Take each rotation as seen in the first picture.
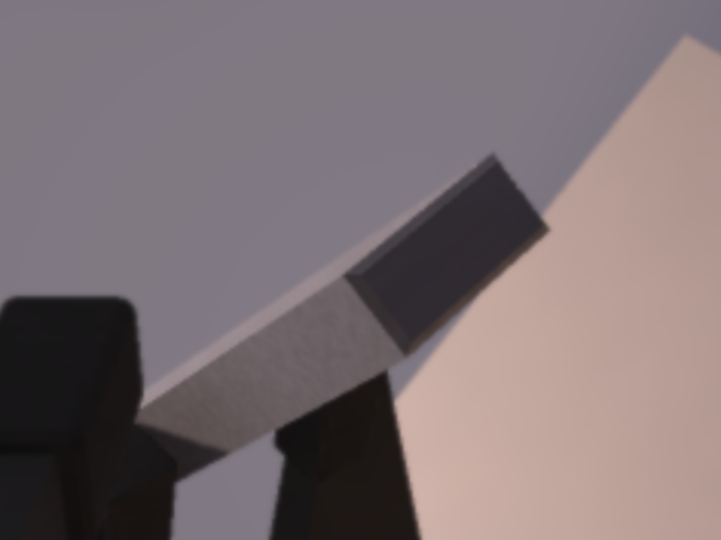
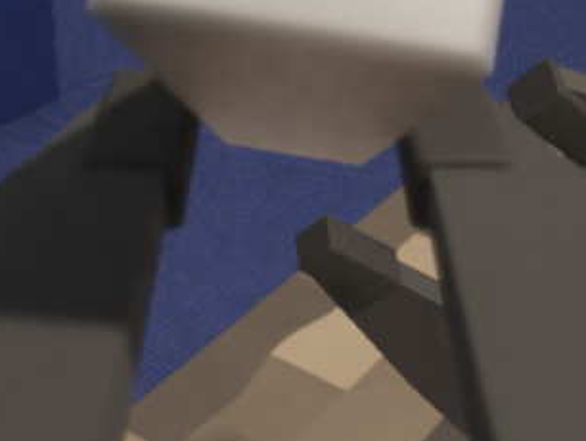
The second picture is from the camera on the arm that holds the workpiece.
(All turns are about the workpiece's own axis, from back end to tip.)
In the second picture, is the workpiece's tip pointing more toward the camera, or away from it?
Away

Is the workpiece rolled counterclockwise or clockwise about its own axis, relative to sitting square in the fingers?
Counterclockwise
